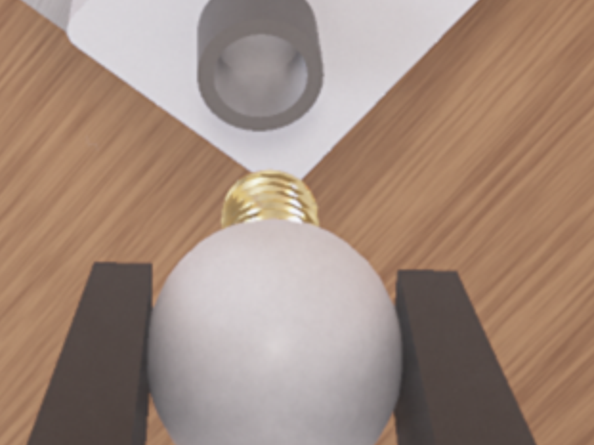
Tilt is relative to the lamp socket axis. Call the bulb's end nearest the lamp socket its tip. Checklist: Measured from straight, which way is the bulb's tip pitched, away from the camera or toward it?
The tip is pitched 3° away from the camera.

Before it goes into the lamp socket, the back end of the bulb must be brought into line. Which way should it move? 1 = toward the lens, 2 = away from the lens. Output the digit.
2

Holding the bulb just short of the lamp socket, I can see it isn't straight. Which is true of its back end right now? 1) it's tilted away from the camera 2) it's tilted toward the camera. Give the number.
2
